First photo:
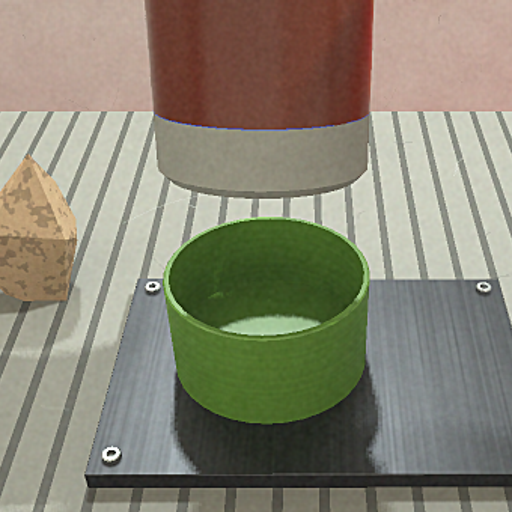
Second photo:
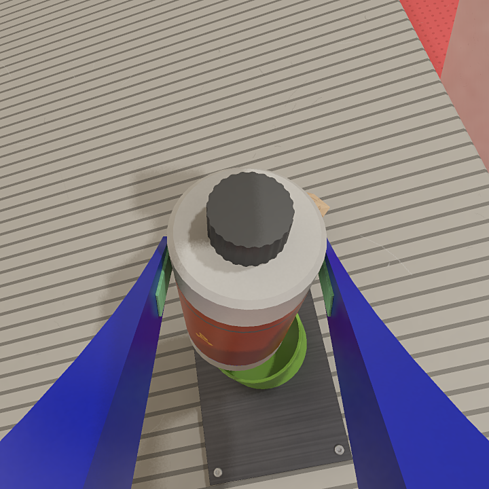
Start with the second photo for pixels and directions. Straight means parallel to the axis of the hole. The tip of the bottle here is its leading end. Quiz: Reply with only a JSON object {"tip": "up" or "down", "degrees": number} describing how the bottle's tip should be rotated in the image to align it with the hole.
{"tip": "up", "degrees": 2.1}
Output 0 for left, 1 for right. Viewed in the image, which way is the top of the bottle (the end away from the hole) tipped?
1
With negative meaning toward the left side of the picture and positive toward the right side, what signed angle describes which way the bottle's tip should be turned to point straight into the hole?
+15.6°
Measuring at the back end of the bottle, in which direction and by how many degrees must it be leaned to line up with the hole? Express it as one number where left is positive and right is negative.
+15.6°
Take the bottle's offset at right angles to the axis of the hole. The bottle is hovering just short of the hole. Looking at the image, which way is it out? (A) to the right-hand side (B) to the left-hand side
B
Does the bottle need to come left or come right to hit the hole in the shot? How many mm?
Right, 2.2 mm
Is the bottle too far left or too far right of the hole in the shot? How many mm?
Left, 2.2 mm
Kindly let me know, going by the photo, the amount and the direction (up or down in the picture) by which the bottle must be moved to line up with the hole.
Up, 1.0 mm
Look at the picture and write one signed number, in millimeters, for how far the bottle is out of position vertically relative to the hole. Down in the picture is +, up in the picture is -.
+1.0 mm
